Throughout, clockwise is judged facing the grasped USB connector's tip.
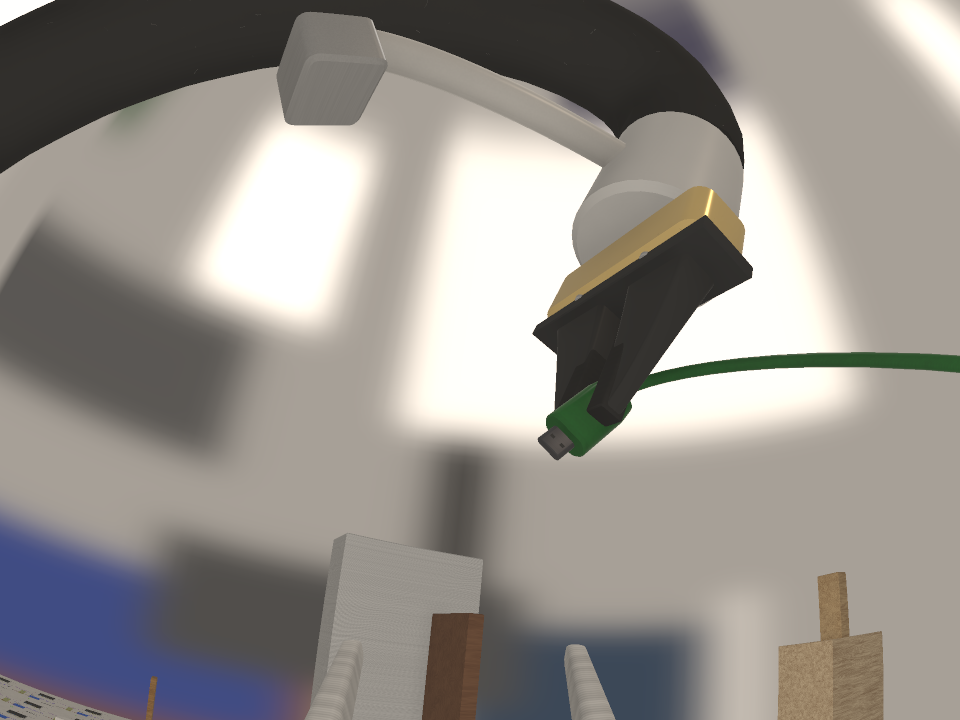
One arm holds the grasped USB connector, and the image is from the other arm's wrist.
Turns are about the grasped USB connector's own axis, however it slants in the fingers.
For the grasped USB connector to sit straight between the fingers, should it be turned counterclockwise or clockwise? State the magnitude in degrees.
Clockwise, 22.0°
